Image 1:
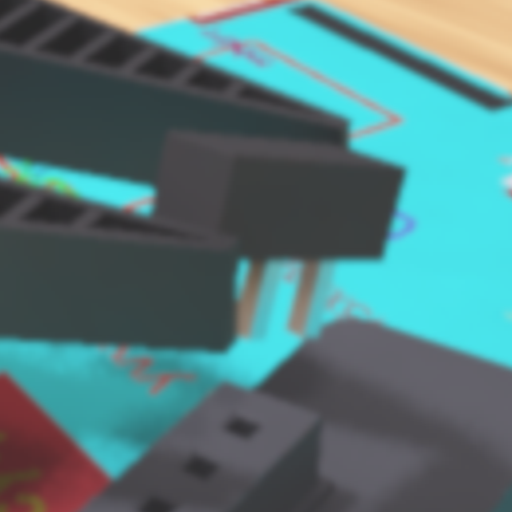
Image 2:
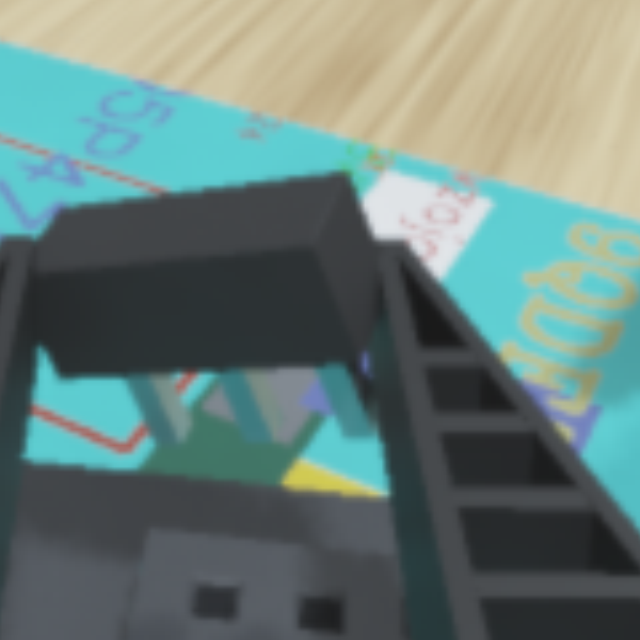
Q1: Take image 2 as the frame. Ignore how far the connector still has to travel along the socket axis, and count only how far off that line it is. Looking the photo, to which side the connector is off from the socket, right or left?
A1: Left

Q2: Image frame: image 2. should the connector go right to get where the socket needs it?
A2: yes

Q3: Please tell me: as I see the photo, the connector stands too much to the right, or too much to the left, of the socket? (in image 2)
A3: Too much to the left

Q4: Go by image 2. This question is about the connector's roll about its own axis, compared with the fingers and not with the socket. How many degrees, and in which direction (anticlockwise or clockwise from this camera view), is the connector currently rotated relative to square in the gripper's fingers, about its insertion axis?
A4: 23°, clockwise

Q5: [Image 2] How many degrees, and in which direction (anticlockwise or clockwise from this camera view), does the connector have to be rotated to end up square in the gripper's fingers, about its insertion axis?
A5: 23°, anticlockwise

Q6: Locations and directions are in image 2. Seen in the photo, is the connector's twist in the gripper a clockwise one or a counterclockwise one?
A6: It's a clockwise twist.

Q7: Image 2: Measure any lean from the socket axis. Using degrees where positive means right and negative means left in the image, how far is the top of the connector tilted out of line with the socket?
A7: -21°

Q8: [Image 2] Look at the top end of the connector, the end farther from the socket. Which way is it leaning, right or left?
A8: Left

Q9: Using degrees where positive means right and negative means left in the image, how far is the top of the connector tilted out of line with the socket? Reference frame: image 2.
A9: -21°

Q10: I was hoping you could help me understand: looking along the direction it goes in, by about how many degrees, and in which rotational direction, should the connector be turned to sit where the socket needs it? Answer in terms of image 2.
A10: 15° counterclockwise

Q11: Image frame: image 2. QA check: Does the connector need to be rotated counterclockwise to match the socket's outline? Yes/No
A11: Yes

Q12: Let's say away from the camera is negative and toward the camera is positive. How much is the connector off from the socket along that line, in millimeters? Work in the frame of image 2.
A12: -4.0 mm

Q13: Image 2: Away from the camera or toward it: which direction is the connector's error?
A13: Away from the camera.
